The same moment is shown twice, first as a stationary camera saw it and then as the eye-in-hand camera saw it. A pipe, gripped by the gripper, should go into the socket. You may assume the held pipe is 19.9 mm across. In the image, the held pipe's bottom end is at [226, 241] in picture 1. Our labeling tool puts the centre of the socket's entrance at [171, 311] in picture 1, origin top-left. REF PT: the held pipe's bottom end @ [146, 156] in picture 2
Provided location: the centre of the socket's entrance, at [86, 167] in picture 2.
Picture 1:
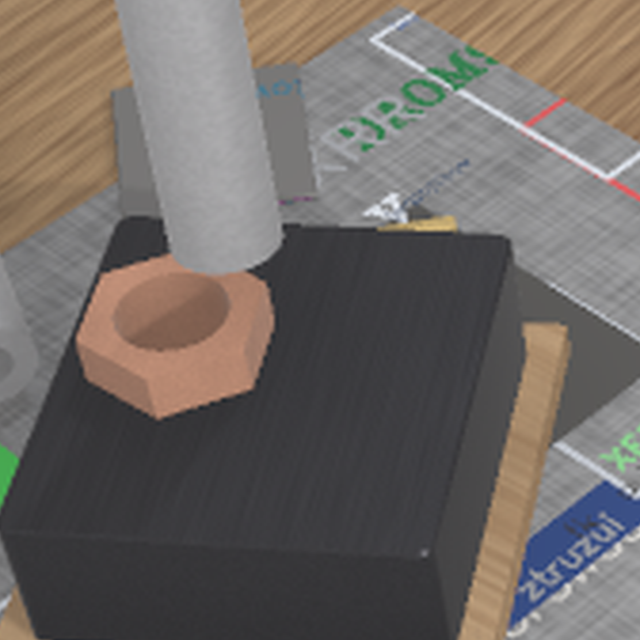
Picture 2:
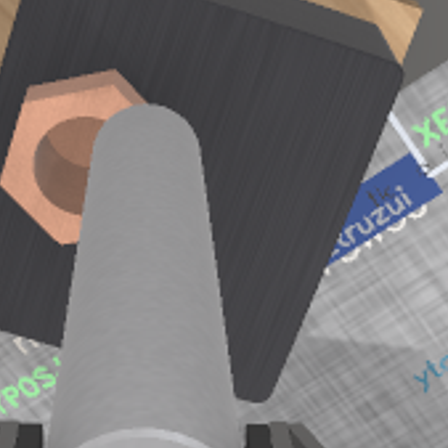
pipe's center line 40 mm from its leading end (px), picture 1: [187, 48]
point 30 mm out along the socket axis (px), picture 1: [138, 182]
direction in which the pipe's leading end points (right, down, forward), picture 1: [0.02, 0.75, 0.66]
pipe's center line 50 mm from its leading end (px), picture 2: [145, 248]
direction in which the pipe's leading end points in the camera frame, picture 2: [0.00, -0.29, 0.96]
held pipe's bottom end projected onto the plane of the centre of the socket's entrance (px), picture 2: [147, 138]
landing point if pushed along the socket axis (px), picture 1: [235, 279]
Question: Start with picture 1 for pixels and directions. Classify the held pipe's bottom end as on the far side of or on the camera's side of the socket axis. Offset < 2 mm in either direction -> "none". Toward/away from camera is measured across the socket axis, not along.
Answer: far side
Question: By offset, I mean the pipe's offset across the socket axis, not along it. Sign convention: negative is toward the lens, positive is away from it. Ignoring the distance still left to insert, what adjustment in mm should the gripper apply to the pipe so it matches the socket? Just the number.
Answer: -4.8
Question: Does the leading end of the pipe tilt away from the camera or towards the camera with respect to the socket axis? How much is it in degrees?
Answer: towards, 6 degrees
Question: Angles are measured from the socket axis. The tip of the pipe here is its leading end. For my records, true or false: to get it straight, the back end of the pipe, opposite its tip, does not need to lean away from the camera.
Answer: True
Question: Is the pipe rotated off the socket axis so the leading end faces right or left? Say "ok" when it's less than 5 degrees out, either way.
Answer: ok
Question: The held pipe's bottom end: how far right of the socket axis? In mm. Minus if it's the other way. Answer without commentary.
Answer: 12.3
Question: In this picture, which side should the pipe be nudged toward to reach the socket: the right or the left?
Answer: It should be nudged toward the left.
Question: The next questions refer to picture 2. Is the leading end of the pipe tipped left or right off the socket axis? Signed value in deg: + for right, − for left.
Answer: 0
